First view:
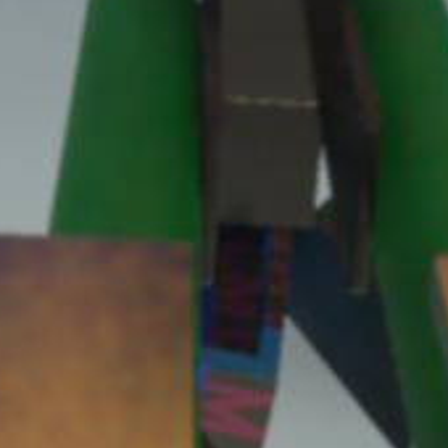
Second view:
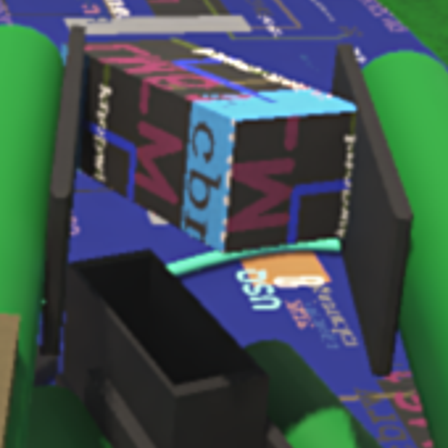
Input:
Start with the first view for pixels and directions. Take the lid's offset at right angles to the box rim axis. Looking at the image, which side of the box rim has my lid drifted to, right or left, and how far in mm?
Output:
Left, 3 mm
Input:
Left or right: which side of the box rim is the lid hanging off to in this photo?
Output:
left
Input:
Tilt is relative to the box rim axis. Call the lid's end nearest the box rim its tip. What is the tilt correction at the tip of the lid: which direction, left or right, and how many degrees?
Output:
Left, 5.3°
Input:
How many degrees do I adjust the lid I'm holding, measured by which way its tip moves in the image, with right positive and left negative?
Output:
-5.3°
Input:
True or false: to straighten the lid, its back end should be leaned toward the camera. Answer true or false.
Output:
true
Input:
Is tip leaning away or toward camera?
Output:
toward
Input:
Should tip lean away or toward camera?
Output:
away
